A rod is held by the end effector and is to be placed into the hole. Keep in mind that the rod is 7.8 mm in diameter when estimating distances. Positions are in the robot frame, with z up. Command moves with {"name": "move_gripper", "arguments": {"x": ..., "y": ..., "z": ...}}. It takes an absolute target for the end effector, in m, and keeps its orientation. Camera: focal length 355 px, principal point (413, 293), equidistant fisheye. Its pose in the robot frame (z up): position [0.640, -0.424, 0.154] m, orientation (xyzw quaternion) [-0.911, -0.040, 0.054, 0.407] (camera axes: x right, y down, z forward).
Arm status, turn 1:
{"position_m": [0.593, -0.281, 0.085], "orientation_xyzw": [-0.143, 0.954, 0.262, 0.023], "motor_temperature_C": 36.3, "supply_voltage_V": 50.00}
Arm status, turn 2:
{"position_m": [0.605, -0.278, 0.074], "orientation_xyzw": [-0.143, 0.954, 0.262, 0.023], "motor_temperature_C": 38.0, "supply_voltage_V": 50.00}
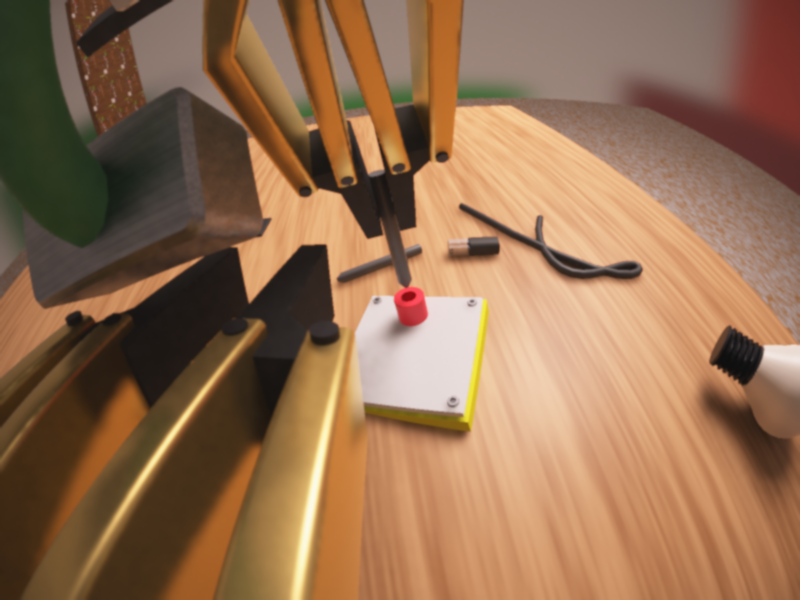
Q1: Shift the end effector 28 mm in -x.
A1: {"name": "move_gripper", "arguments": {"x": 0.577, "y": -0.278, "z": 0.074}}
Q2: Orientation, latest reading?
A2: [-0.143, 0.954, 0.262, 0.023]
